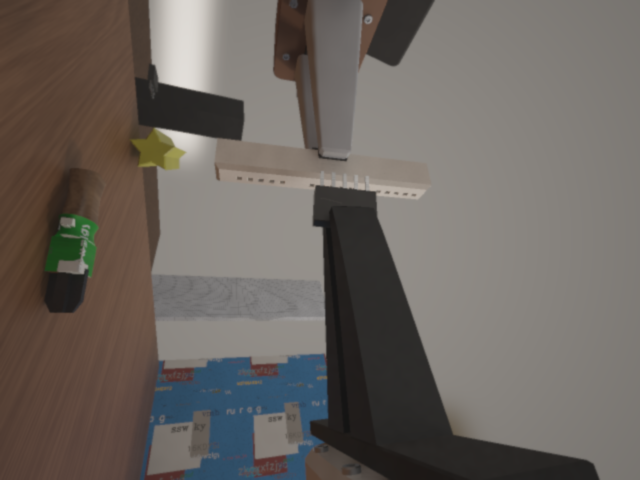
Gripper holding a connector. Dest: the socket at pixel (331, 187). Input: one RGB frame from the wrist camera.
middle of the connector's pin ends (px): (344,174)
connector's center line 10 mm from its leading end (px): (344,193)
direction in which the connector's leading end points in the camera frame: [0.03, -0.90, 0.43]
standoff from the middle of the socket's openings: 5.0 mm
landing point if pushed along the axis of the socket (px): (343,165)
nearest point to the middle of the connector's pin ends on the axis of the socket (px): (332,195)

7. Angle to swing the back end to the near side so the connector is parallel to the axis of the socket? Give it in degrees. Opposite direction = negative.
-1

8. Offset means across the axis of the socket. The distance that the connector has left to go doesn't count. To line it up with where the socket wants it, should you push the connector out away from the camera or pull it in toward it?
Push out

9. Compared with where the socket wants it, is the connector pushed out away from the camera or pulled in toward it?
Pulled in

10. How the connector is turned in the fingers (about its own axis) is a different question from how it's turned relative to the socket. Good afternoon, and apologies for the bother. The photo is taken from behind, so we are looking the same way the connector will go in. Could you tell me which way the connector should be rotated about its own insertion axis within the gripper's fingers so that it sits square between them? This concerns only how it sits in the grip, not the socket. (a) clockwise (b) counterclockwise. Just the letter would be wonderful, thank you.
a

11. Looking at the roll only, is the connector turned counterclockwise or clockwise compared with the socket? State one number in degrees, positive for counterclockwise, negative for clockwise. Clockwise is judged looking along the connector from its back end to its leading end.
+4
